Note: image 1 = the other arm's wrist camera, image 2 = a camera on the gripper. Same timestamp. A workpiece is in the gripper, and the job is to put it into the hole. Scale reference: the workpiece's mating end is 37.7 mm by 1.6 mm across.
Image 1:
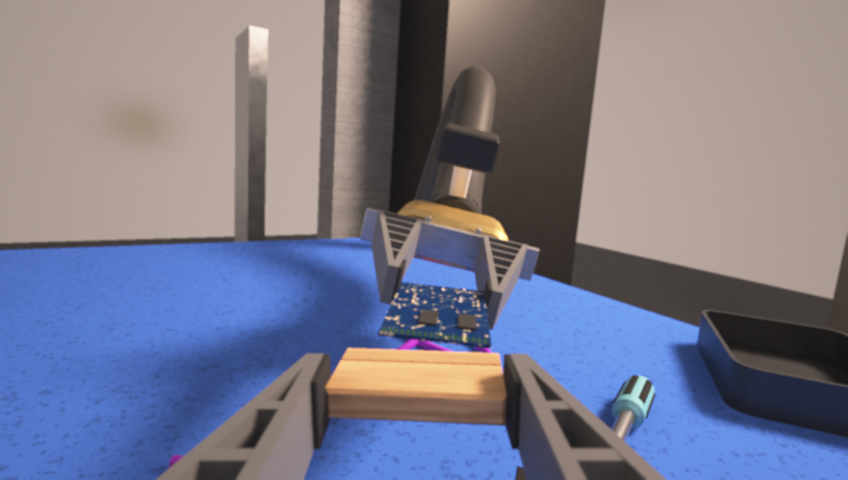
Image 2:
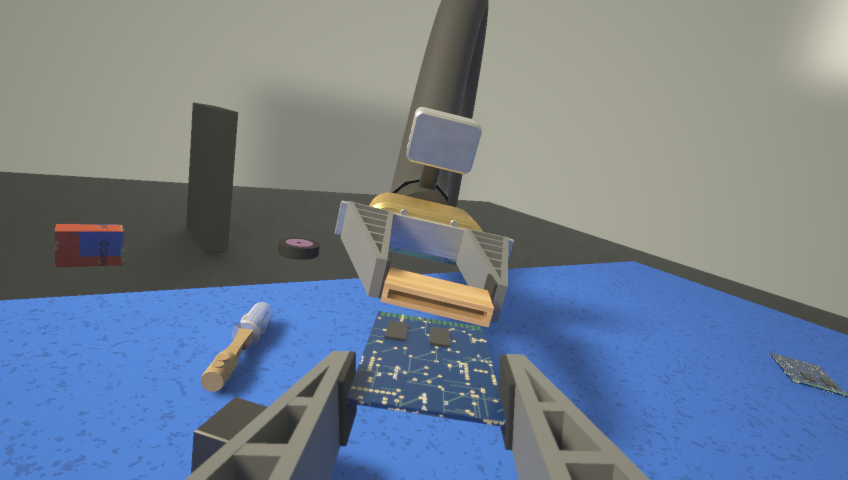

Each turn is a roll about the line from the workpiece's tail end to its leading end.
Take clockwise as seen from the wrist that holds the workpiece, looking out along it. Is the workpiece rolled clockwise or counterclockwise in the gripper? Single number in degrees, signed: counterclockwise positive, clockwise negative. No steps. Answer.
-8.0
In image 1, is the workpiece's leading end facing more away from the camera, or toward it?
Toward
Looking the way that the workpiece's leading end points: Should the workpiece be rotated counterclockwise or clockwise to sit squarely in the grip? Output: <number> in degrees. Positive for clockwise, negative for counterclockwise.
-8.0
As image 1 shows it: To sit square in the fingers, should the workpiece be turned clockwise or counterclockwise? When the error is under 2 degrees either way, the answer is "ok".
Clockwise
